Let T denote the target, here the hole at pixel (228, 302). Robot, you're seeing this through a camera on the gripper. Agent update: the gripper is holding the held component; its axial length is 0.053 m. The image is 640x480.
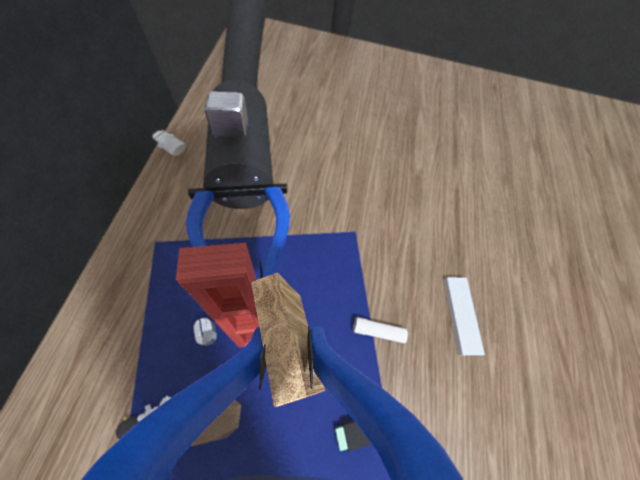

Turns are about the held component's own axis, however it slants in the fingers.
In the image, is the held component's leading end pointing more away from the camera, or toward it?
Away
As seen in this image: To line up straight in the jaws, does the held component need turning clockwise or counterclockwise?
Clockwise
